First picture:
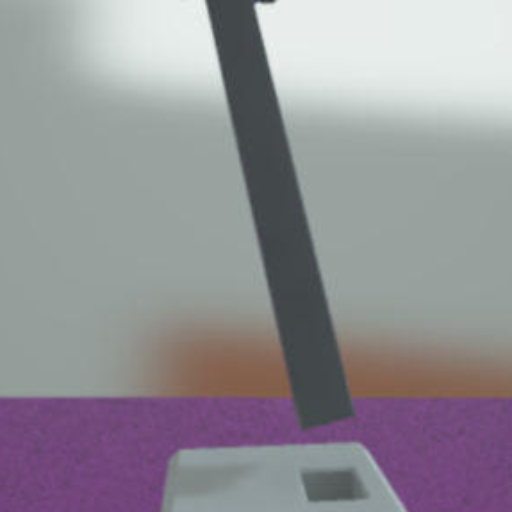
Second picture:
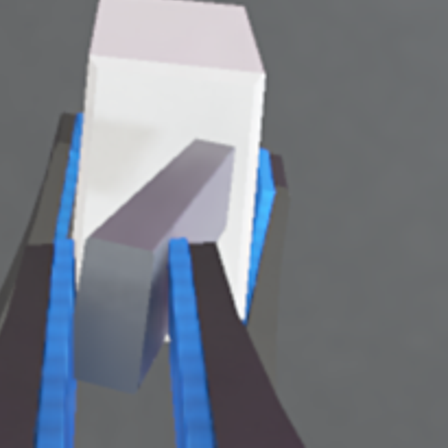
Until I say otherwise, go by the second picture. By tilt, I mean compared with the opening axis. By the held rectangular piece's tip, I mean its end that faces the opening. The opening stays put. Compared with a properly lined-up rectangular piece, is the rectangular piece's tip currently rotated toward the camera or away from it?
The tip is rotated 16° away from the camera.

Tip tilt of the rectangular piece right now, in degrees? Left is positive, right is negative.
-8°

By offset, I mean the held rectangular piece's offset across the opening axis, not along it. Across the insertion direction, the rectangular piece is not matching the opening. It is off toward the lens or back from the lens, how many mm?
Toward the lens, 4.2 mm.

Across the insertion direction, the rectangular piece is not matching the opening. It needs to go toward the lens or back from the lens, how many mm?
Back from the lens, 4.2 mm.

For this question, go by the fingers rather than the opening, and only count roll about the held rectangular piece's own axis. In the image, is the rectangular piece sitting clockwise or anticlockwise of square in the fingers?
clockwise

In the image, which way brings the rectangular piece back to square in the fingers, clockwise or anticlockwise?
anticlockwise

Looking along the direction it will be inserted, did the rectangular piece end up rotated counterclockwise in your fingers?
No

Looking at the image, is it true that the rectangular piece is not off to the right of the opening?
No

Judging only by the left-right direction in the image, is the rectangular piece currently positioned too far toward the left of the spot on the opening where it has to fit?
No

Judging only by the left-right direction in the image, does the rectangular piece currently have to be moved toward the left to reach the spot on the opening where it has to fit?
Yes
